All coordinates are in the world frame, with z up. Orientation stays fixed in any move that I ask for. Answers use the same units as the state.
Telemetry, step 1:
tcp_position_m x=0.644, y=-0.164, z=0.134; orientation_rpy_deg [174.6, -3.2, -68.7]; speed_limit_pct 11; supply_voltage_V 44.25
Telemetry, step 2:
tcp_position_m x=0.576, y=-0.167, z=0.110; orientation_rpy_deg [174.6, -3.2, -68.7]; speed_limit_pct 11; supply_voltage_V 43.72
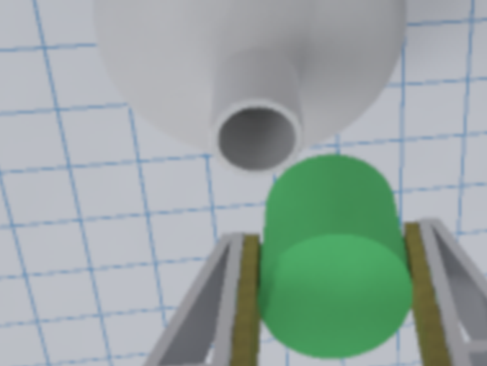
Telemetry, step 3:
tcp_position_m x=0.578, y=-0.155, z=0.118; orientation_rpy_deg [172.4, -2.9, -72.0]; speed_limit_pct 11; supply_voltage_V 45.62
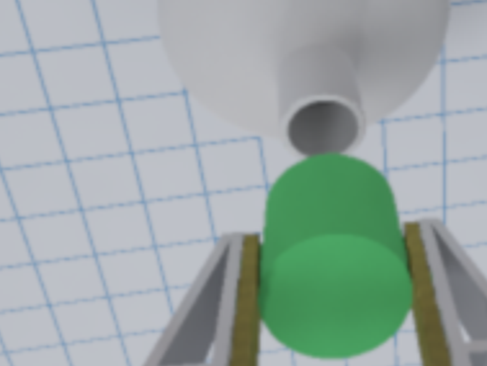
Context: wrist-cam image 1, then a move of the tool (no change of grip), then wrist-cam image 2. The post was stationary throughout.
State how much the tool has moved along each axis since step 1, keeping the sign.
x=-0.066, y=0.009, z=-0.016
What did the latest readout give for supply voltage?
45.62 V
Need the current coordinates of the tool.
x=0.578, y=-0.155, z=0.118
